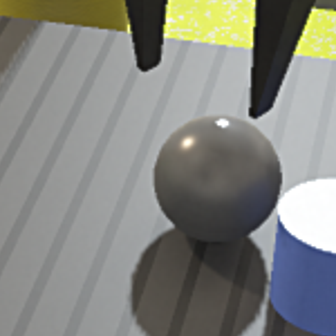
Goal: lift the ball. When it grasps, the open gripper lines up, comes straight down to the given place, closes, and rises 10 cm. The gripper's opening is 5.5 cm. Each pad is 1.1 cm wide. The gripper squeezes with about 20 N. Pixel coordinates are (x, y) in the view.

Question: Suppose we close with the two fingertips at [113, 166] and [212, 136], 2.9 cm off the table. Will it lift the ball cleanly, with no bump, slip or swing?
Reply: No.
